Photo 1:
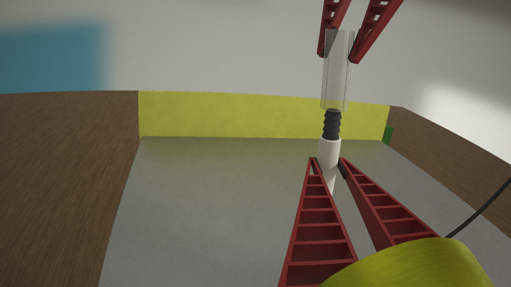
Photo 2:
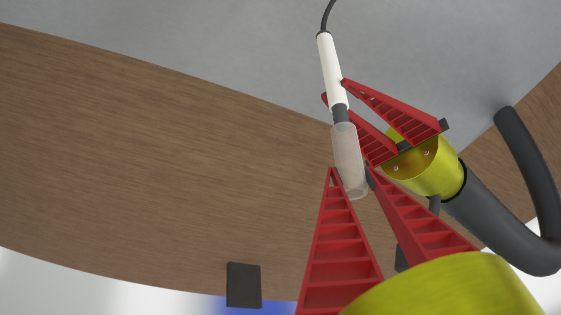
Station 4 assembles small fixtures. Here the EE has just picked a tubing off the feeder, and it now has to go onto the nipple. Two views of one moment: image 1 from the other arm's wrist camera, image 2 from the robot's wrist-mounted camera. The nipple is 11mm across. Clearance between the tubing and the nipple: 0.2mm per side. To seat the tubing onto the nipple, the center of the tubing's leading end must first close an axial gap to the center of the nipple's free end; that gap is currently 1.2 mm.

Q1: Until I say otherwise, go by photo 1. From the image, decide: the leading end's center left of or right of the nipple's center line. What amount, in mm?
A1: 0.1 mm left

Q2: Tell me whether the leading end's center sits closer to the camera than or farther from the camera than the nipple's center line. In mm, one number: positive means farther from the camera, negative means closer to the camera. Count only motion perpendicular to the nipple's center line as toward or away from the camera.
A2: 0.1

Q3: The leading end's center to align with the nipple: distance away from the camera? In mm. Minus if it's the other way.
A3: -0.1
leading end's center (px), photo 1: (333, 108)
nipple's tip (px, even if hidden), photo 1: (333, 110)
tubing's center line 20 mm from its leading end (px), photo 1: (336, 75)
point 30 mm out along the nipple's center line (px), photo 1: (338, 60)
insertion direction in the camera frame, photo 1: [-0.01, 0.91, 0.41]
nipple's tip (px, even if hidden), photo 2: (343, 128)
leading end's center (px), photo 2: (343, 129)
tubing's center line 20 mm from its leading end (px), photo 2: (347, 154)
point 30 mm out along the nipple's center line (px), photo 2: (349, 167)
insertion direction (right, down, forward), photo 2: [-0.02, -0.83, 0.55]
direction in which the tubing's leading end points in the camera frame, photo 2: [-0.02, -0.83, 0.55]
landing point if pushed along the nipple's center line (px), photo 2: (342, 128)
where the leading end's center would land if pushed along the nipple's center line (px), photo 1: (333, 110)
